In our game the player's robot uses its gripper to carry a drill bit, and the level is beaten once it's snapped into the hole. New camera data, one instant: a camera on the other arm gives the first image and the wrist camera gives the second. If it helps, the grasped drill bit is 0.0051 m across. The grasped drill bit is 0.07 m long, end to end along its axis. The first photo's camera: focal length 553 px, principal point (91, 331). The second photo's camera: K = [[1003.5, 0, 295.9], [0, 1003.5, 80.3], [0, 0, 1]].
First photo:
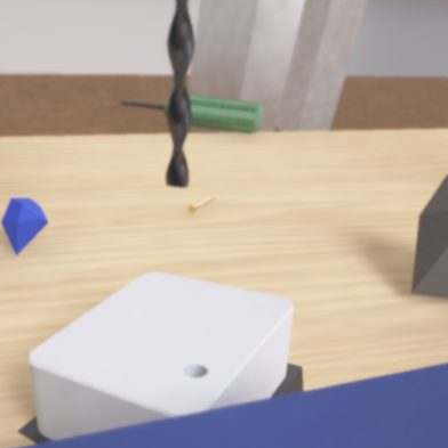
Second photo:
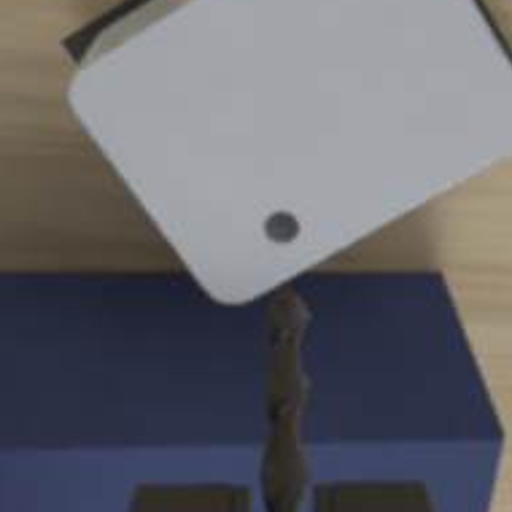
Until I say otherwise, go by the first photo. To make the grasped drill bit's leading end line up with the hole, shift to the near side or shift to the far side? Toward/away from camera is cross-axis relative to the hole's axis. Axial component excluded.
near side
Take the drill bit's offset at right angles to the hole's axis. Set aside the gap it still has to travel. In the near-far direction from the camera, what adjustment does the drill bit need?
Move it nearer the camera.
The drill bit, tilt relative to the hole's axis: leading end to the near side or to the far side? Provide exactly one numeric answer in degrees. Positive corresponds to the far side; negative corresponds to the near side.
5
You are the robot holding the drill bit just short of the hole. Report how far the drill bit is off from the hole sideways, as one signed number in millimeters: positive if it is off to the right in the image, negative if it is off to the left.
-4.3 mm
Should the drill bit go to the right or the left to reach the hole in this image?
The right
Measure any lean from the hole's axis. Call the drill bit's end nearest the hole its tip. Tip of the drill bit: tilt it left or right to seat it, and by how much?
Right by 2°
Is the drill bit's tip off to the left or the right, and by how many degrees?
The left, 2°
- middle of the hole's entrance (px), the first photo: (194, 370)
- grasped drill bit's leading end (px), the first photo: (176, 185)
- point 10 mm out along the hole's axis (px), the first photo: (195, 333)
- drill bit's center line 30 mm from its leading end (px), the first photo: (181, 25)
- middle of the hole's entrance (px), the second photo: (281, 228)
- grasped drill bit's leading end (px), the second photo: (289, 298)
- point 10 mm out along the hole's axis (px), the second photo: (281, 256)
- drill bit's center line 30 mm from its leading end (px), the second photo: (286, 480)
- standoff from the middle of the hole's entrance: 41.0 mm
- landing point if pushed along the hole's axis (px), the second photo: (286, 171)
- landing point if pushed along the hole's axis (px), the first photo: (177, 349)
